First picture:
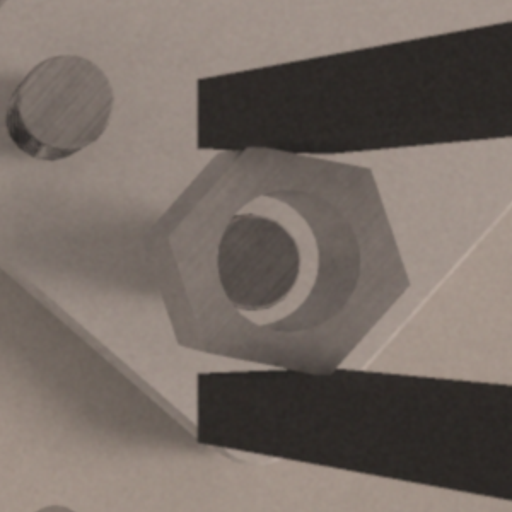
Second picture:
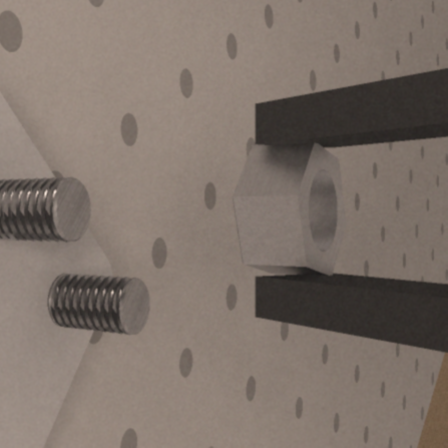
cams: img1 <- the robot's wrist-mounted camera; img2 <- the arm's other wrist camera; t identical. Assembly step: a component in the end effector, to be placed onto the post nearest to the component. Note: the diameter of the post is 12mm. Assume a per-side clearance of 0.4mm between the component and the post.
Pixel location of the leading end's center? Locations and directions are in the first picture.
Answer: (252, 260)
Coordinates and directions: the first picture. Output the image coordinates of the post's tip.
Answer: (253, 262)
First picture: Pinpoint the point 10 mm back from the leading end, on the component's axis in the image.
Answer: (288, 260)
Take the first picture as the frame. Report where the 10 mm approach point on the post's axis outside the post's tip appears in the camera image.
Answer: (278, 262)
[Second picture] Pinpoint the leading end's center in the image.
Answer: (260, 210)
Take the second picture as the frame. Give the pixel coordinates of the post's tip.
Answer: (74, 209)
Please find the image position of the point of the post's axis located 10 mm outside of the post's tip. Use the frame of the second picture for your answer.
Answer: (122, 209)
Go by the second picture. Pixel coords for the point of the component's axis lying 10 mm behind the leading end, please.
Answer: (322, 210)
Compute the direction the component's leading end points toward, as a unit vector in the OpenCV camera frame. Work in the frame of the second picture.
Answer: [-0.76, 0.01, 0.65]
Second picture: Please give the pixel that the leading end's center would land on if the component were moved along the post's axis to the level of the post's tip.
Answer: (100, 210)
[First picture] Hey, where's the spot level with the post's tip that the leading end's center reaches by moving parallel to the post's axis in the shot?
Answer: (180, 260)
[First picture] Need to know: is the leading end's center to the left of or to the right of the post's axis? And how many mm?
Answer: 8.7 mm left
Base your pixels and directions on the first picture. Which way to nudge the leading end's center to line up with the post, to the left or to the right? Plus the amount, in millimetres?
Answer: 8.7 mm right
